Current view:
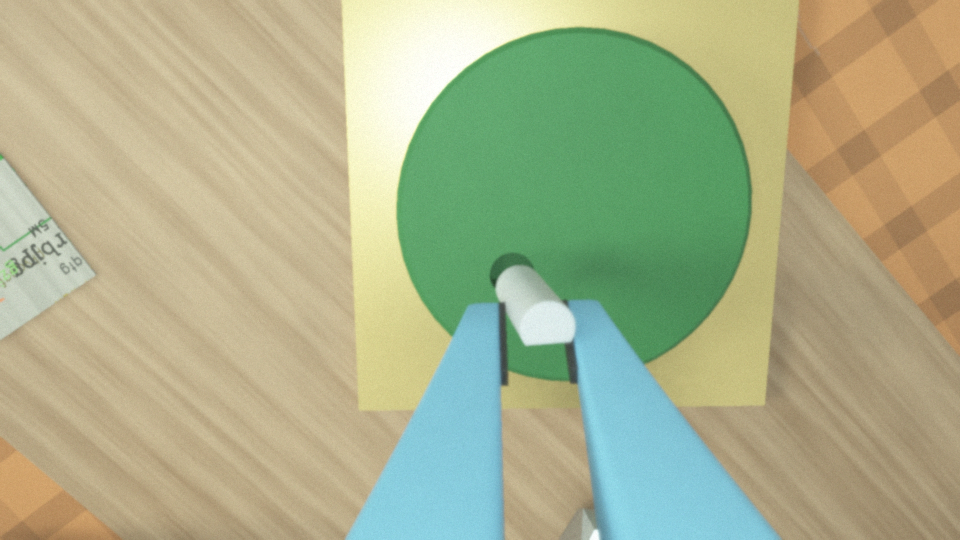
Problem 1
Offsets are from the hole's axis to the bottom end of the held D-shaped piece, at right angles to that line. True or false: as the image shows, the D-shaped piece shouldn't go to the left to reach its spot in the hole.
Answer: False

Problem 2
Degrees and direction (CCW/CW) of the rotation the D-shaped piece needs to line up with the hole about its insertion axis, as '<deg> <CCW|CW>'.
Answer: 2 CW

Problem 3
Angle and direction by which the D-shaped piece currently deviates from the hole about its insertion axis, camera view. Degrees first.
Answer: 2° counterclockwise

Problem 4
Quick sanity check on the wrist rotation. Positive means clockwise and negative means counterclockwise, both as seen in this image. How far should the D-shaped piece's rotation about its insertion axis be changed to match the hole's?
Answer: 2°

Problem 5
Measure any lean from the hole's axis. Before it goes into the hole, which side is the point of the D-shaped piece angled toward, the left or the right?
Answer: It's angled toward the left.
